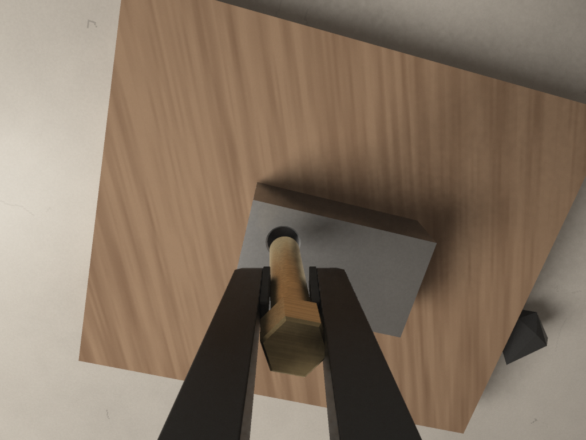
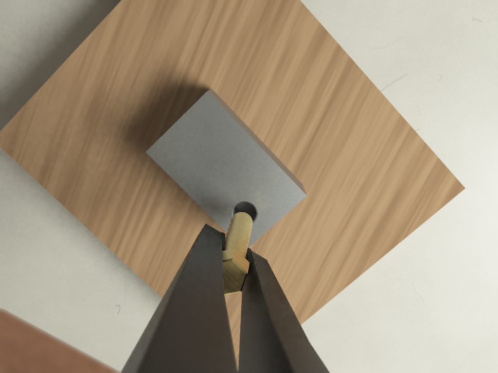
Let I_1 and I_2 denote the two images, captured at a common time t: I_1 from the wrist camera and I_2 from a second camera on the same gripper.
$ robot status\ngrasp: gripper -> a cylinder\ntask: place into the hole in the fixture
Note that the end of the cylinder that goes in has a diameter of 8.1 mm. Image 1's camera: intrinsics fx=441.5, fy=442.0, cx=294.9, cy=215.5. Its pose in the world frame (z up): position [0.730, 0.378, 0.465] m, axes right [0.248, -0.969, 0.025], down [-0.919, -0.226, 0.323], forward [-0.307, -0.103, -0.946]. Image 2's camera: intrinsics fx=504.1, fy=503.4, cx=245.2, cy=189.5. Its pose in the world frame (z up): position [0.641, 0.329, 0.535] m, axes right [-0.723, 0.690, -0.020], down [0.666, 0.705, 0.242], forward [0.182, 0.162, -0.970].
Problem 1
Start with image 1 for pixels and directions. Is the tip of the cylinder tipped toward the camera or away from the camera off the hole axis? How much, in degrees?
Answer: Away, 3°
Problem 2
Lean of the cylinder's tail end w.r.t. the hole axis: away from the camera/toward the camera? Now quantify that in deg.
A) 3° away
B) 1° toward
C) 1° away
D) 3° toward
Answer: D
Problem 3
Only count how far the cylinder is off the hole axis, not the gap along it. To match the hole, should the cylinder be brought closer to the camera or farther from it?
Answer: Farther
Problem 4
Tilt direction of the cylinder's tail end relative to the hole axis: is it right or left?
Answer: Right
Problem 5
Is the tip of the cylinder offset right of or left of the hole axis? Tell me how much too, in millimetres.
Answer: Right, 0.3 mm
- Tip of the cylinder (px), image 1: (284, 250)
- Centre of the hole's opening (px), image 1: (283, 242)
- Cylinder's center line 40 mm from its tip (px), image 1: (293, 326)
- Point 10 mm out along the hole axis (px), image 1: (283, 256)
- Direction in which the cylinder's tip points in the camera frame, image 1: [-0.06, -0.27, 0.96]
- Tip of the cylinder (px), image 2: (241, 222)
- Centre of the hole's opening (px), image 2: (244, 213)
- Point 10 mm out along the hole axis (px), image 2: (244, 221)
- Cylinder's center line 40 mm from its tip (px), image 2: (229, 267)
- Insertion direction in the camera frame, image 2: [0.02, -0.24, 0.97]
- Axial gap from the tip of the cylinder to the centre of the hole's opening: 8.7 mm
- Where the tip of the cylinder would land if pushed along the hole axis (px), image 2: (242, 215)
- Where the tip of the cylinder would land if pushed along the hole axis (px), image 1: (284, 238)
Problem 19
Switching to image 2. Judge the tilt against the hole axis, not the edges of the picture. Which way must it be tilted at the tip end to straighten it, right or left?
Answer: left
